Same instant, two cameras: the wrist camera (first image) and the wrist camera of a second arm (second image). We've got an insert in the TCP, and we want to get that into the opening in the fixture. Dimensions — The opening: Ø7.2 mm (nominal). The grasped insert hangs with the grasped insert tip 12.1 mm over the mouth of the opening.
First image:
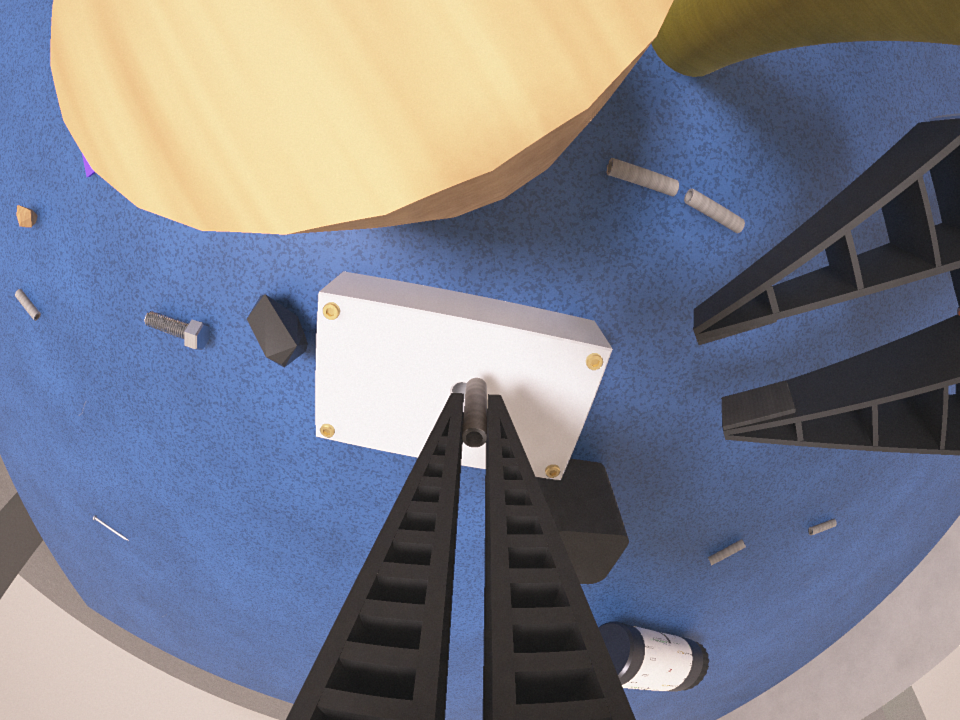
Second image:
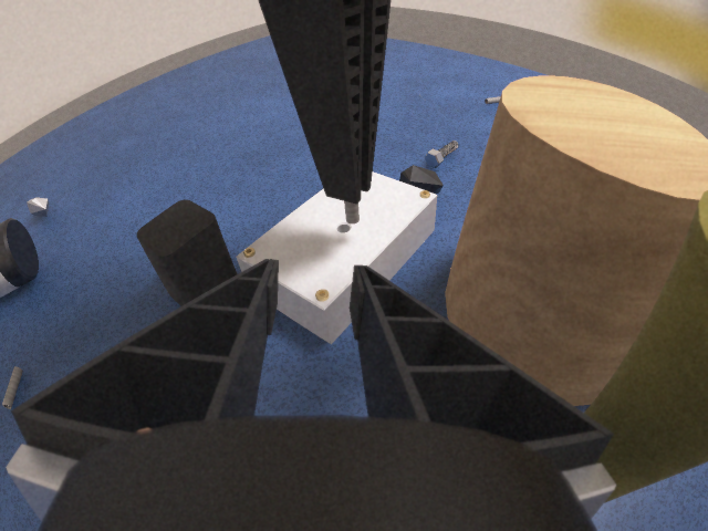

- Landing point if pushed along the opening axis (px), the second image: (354, 237)
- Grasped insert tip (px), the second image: (352, 219)
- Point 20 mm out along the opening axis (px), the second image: (340, 197)
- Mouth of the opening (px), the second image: (343, 227)
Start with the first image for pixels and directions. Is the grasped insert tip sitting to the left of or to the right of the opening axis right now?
Right
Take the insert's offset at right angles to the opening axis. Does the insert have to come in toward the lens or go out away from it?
out
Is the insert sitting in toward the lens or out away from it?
in
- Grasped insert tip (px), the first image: (476, 386)
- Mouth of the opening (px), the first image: (462, 392)
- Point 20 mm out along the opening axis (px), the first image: (458, 424)
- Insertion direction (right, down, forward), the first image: [0.02, -0.45, 0.89]
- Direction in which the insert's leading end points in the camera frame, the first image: [0.02, -0.46, 0.89]
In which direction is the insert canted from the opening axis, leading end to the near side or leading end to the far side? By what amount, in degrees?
Near side, 0.1°
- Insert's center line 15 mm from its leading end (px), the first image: (475, 412)
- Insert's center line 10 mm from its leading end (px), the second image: (351, 203)
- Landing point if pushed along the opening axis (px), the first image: (477, 369)
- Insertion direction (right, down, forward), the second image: [0.07, 0.70, 0.71]
